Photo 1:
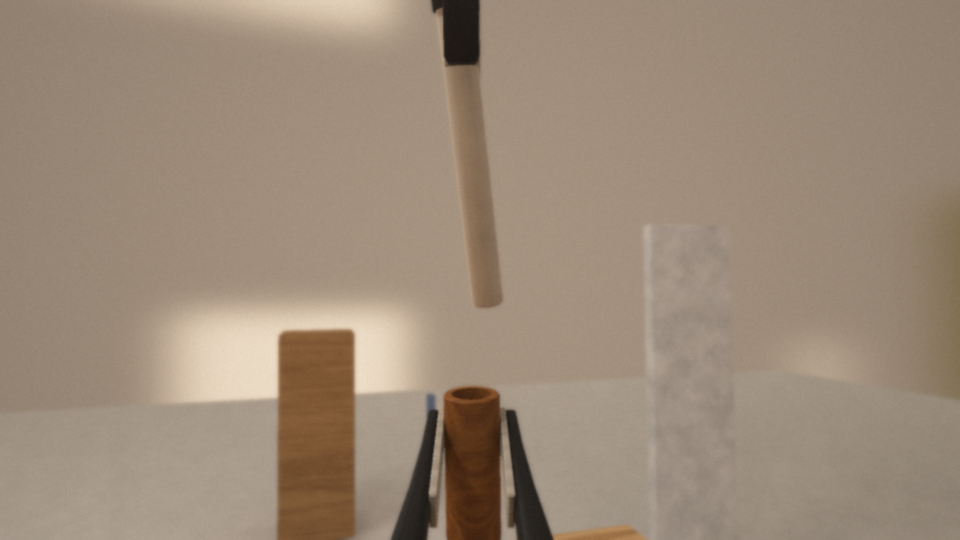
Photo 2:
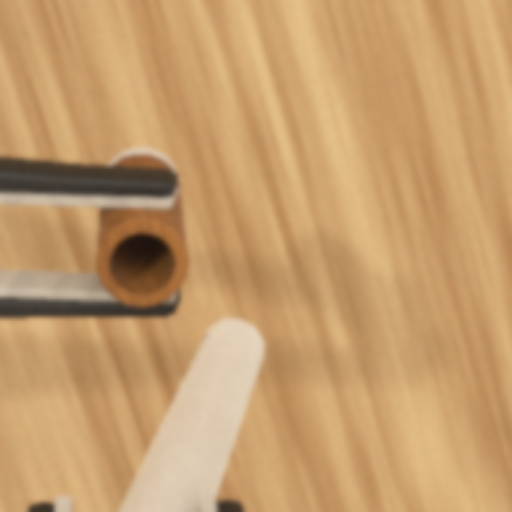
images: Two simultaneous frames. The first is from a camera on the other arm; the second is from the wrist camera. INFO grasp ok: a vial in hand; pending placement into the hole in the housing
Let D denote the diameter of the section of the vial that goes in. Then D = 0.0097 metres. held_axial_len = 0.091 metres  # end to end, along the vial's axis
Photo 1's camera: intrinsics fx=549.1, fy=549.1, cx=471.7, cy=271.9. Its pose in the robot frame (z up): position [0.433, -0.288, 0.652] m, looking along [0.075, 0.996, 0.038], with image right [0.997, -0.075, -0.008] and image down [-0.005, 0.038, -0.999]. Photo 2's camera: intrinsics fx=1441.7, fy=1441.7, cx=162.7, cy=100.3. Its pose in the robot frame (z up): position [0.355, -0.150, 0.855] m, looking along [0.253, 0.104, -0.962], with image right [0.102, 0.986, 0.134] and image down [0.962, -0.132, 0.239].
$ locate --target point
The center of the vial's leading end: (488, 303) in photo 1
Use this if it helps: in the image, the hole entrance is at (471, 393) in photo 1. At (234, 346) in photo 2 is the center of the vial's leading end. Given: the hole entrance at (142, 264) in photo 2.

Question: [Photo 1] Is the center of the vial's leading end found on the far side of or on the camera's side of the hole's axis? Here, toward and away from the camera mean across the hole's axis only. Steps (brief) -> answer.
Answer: Photo 1: leading end at (488, 303), hole at (471, 393)
Photo 2: leading end at (234, 346), hole at (142, 264)
Let g be the gap along the axis, d the offset away from photo 1's camera, and s the offset to the right in photo 1
s ≈ 5.2 mm
In photo 1 it looks 27.0 mm out along the axis: 0.96 g + 0.29 d = 27.0
In photo 2 it looks 14.0 mm across the axis (right is positive): 1.0 d = 14.0
Solving: g = 23.9 mm, d = 14.0 mm
=> Far side
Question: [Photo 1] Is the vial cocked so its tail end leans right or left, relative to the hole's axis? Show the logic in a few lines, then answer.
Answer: Leading end at (488, 303)
50 mm back along its center line: (468, 136)
If it were straight, that would be at (485, 137)
The difference has a component of 17.1 px left
At about 3.44 px/mm, that's 17.1 / 3.44 = 5.0 mm
Its tail end leans asin(5.0 / 50) = 6° that way, so its leading end points right
=> Left
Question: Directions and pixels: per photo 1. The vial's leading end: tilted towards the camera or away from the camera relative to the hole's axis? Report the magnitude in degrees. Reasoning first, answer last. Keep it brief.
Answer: If it were straight, the vial would be seen about 83° from end-on
It's seen about 71° from end-on
Its tail end leans 83 - 71 = 12° towards the camera, so its leading end points away from the camera
=> Away, 12°
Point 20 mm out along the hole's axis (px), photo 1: (470, 323)
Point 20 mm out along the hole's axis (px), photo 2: (143, 307)
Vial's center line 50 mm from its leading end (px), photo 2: (182, 470)
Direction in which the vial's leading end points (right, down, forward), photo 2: [0.17, -0.14, 0.97]
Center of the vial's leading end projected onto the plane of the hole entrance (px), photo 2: (224, 290)
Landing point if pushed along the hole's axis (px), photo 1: (489, 380)
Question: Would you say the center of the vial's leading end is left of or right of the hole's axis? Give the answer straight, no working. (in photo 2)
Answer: Right
